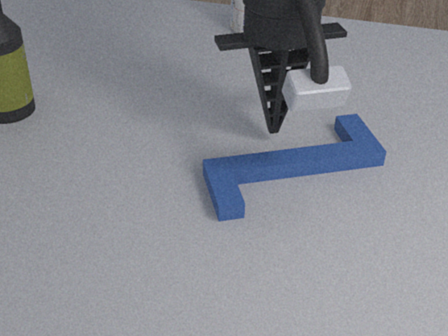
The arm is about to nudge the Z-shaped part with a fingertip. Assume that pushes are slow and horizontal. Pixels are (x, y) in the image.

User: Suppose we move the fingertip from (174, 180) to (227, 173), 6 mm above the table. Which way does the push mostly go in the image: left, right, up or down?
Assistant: right

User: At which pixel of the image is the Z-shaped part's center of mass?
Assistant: (294, 162)

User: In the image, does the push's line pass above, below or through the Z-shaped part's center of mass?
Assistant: Through it

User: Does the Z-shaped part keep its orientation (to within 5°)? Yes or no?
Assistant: Yes
